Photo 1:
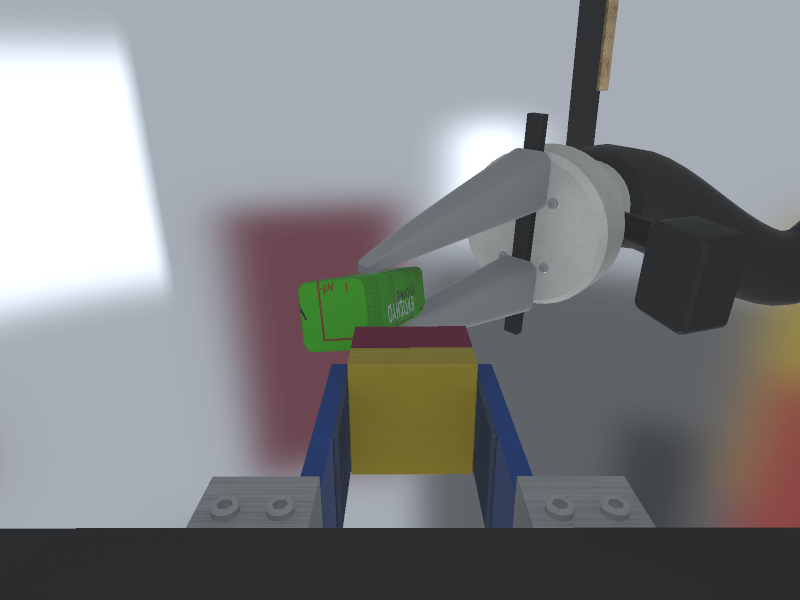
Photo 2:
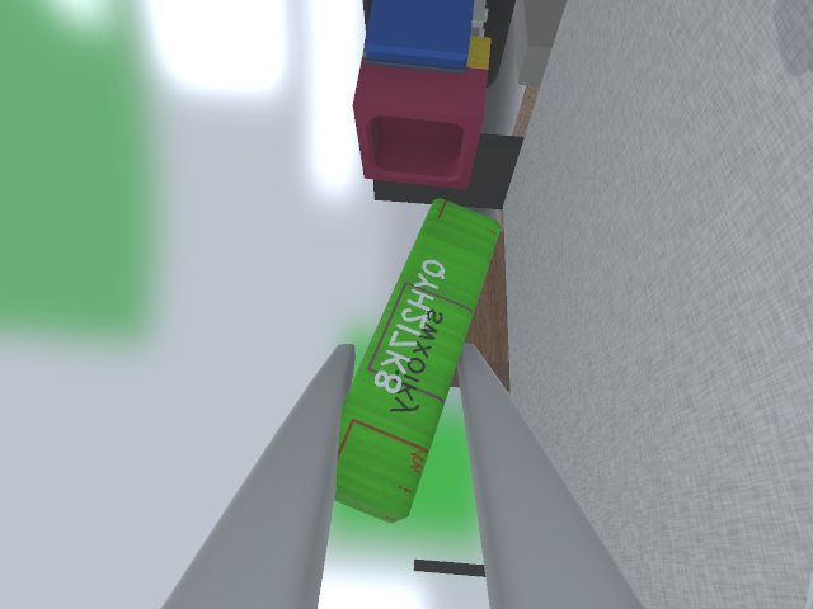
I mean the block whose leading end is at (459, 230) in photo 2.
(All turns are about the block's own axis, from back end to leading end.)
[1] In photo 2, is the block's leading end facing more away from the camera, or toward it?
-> away

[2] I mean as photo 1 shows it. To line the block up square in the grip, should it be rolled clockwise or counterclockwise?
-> clockwise
